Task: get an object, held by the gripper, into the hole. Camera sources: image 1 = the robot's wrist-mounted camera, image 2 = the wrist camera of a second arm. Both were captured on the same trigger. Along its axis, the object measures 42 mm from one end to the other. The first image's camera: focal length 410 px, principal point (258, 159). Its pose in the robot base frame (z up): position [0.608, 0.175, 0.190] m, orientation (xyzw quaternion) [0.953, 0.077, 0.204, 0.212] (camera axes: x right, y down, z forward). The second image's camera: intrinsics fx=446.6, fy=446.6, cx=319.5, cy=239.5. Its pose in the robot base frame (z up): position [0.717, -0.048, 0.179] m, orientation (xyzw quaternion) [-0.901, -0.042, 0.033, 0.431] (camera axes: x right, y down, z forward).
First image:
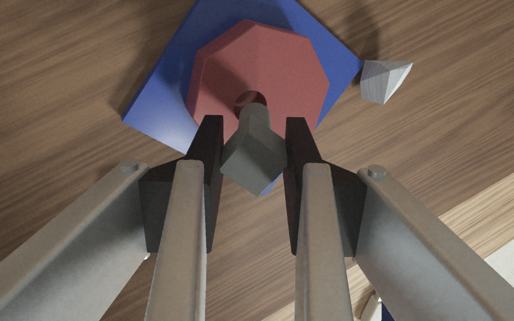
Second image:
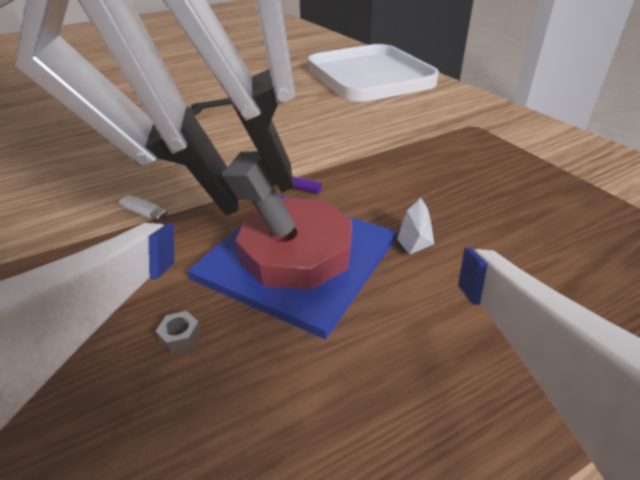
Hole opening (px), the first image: (250, 107)
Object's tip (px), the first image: (254, 117)
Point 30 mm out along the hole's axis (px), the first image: (278, 135)
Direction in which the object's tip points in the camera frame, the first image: [0.00, -0.47, 0.88]
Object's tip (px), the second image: (283, 227)
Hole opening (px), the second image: (283, 233)
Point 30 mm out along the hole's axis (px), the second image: (278, 183)
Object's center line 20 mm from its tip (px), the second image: (265, 198)
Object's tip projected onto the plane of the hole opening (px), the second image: (283, 236)
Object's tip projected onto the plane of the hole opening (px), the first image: (250, 112)

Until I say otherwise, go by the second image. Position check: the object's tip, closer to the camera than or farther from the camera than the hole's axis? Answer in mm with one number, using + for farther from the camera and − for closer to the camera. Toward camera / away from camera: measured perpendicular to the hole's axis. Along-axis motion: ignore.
-2.4

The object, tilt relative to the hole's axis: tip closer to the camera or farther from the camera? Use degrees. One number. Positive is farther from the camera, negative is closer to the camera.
1.0

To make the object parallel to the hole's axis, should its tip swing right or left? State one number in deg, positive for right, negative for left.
-20.9
